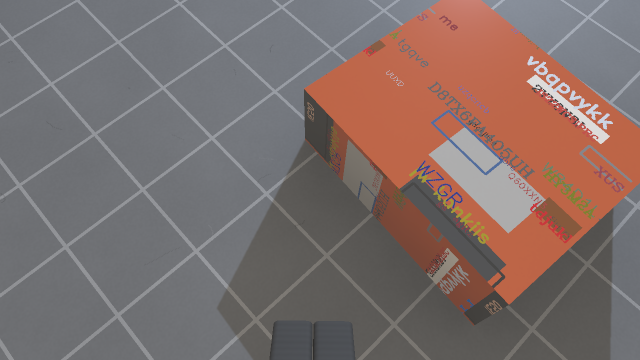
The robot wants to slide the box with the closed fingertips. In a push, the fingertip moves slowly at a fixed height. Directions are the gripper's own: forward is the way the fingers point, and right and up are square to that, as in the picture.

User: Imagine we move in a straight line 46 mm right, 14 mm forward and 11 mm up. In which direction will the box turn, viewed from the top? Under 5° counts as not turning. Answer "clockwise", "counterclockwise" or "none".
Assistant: counterclockwise
